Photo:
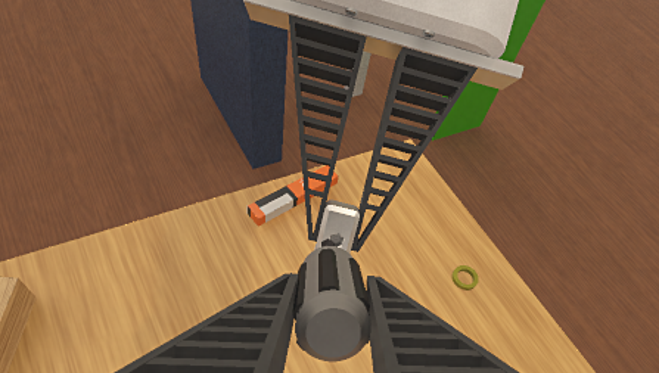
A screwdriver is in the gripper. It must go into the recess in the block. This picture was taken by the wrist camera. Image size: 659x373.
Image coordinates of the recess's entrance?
[336, 240]
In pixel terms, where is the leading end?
[327, 244]
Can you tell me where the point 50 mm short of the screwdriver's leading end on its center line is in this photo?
[330, 287]
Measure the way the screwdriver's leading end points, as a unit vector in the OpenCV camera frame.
[-0.04, -0.33, 0.94]
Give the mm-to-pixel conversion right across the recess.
2.2
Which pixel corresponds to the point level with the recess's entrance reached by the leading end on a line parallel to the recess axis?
[328, 235]
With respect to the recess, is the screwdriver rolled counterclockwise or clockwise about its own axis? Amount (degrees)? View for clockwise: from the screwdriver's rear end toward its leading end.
Can't tell exactly from this view: somewhere between 3° clockwise and 25° counterclockwise. A closer look or another angle would help.
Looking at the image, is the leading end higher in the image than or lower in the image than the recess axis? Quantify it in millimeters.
Higher, 2.4 mm
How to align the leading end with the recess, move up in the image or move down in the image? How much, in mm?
Down, 2.4 mm
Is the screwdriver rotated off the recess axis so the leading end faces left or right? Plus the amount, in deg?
Left, 3°
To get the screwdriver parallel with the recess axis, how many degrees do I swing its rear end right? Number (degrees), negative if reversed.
-3
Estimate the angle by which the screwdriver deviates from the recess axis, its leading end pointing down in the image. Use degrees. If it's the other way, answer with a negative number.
-1
